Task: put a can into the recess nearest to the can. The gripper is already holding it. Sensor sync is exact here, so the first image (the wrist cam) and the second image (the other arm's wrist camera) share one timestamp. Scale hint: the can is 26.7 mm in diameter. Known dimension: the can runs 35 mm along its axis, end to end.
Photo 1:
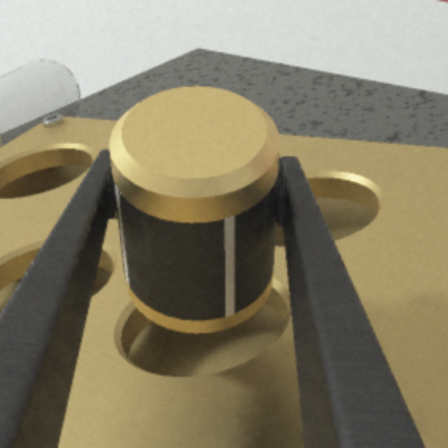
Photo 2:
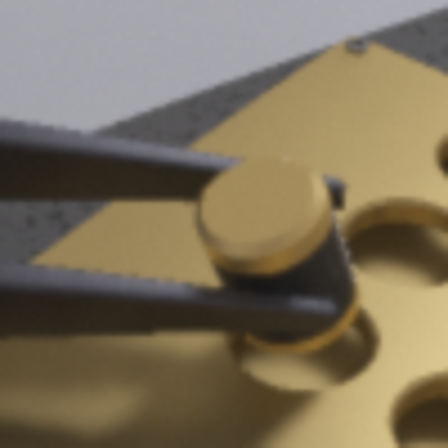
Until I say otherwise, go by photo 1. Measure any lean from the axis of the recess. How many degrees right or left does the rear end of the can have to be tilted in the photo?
7.2° left.
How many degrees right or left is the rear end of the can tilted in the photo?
7.2° right.
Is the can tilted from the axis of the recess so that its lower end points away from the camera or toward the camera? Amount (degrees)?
away, 17.6°
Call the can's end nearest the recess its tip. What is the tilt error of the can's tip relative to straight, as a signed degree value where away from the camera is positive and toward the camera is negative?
+17.6°
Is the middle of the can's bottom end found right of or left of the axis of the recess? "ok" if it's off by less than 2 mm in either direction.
ok
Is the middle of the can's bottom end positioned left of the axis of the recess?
no
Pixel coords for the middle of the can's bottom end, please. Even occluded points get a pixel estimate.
[199, 280]
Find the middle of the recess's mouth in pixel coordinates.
[201, 316]
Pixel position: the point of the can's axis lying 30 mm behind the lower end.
[194, 155]
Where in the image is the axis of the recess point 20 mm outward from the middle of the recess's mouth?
[180, 224]
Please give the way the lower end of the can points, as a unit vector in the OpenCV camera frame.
[0.04, 0.77, 0.63]
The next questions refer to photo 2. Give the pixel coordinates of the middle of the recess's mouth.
[302, 335]
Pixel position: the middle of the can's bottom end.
[300, 309]
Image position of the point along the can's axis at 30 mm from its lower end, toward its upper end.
[264, 217]
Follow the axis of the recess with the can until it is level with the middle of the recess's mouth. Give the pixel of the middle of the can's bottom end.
[298, 338]
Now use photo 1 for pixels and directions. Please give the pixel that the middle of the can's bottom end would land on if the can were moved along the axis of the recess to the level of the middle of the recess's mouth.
[208, 318]
